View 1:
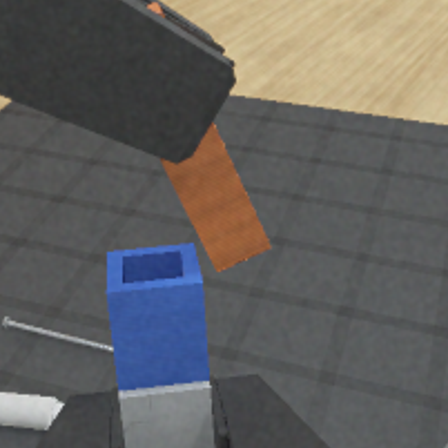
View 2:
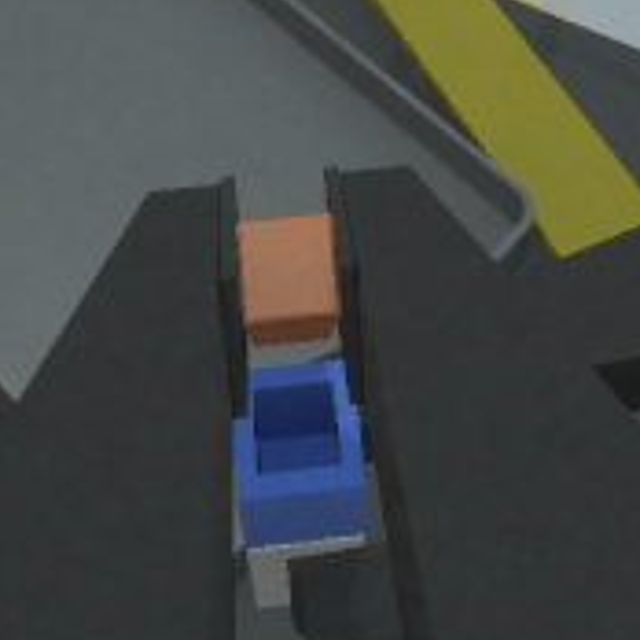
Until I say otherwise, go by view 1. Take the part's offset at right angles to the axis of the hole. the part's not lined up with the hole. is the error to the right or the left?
to the right
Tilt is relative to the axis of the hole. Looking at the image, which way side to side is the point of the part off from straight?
Right
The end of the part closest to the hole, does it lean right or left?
It leans right.
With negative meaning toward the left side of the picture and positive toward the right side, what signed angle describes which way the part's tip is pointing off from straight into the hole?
+21°
